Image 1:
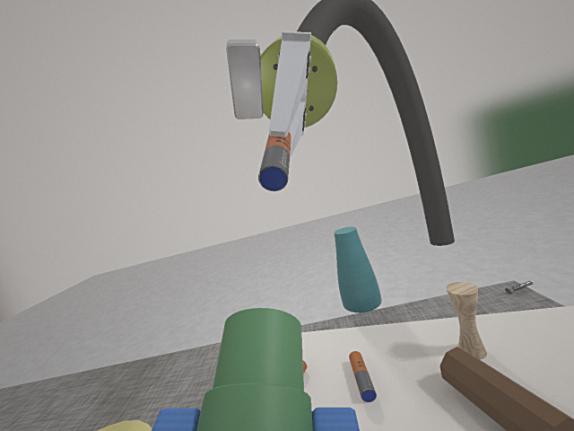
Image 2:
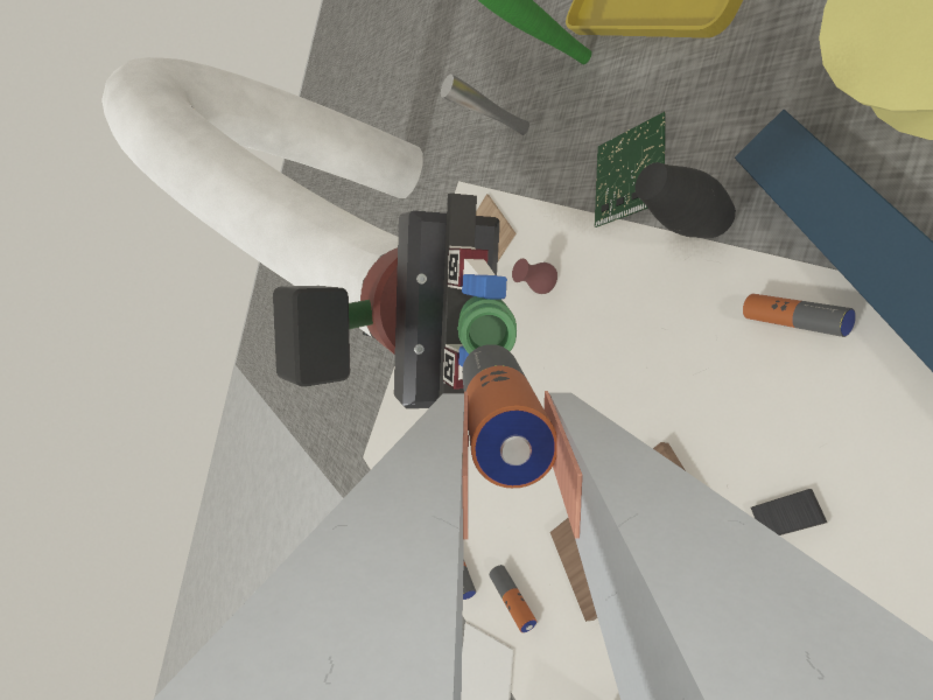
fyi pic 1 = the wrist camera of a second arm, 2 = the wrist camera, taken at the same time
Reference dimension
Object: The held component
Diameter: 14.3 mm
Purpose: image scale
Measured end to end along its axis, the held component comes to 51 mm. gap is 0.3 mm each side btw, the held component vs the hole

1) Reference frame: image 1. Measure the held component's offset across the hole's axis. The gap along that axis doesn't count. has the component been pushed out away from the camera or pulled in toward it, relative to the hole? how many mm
pulled in toward the camera, 1.8 mm
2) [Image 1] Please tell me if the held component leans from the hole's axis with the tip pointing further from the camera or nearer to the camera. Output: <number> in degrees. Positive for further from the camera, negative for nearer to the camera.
-2
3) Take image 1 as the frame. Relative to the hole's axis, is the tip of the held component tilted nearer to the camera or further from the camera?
Nearer
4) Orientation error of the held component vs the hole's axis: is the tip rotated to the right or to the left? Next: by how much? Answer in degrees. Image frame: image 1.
Left, 3°
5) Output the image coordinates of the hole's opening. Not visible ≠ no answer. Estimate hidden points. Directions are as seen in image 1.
(263, 325)
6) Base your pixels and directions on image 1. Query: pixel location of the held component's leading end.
(273, 179)
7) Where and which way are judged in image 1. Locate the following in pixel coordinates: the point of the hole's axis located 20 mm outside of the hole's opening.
(267, 266)
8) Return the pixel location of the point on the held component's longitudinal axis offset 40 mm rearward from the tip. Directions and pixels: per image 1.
(278, 144)
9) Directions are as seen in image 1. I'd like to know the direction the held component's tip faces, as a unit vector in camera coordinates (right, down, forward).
[-0.04, 0.64, -0.77]
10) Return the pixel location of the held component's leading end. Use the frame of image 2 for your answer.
(490, 372)
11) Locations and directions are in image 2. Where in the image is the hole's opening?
(488, 334)
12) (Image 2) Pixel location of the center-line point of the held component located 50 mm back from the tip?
(515, 448)
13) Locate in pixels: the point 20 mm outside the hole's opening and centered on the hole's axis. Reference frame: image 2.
(490, 343)
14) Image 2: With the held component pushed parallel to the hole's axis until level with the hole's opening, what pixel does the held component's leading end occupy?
(483, 333)
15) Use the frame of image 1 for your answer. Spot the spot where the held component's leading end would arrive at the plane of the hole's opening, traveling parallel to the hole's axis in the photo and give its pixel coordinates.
(261, 322)
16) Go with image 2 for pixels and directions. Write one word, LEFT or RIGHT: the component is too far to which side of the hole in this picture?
LEFT
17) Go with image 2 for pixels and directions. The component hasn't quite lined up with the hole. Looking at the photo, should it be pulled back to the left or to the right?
It should be pulled back to the right.
